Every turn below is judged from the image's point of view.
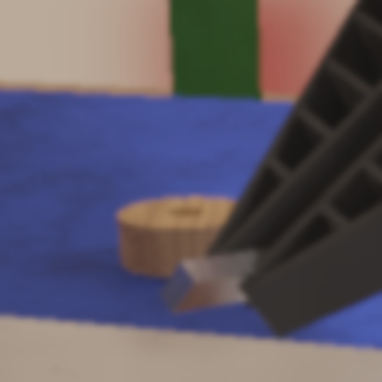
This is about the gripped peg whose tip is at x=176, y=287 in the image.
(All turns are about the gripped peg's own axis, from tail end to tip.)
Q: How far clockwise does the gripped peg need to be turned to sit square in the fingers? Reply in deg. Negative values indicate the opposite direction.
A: -18
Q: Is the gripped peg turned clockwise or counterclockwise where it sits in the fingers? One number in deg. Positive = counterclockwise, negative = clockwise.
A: -18
